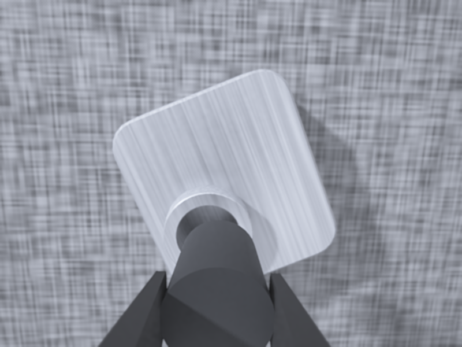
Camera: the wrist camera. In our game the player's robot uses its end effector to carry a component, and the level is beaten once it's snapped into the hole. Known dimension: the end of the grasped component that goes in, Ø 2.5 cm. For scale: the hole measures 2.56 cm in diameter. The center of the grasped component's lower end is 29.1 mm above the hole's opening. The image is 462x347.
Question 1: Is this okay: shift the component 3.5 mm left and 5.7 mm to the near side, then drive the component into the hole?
No. That move goes the wrong way. Swing the component's rear end 2° right, pivoting on its leading end. Move the component 3.5 mm left and 5.7 mm to the far side. Then slide it straight in.
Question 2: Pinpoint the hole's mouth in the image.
(208, 236)
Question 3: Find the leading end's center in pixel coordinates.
(218, 255)
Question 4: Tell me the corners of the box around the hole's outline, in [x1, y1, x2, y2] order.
[175, 205, 240, 265]
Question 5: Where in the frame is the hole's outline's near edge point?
(207, 205)
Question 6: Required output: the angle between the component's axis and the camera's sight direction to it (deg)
25
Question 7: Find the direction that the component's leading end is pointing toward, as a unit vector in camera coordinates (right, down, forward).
[-0.02, -0.23, 0.97]
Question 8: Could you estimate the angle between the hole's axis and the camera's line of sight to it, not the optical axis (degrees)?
23
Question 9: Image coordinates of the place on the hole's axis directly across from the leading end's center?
(208, 272)
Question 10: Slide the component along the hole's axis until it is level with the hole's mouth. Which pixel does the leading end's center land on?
(217, 222)
